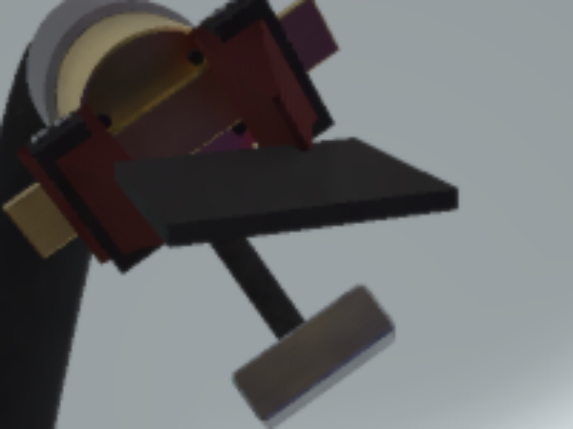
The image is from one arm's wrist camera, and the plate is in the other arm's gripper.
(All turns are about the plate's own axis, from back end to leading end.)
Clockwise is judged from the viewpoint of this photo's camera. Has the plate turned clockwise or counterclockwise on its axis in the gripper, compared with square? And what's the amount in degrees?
29 deg clockwise
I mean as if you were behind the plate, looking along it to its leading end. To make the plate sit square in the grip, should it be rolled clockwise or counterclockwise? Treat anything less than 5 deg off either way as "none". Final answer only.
clockwise
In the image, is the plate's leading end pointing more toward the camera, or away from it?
toward
